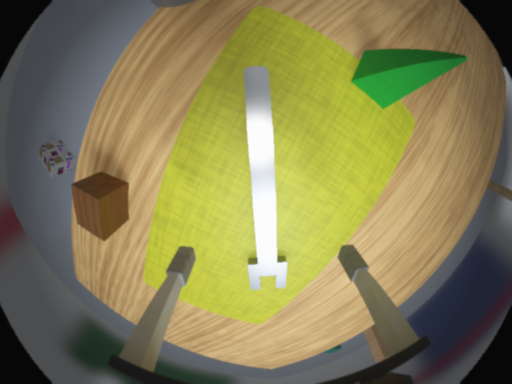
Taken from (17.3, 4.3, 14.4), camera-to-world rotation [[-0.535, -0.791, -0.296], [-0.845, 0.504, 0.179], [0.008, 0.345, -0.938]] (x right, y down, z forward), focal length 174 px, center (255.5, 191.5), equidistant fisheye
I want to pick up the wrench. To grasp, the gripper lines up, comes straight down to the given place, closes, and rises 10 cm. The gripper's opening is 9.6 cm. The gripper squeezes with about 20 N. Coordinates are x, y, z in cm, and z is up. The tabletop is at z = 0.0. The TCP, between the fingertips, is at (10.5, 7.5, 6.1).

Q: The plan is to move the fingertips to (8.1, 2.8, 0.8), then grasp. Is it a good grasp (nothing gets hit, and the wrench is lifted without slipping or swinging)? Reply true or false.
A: false

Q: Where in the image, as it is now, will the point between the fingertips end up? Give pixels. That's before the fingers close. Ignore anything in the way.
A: (321, 211)
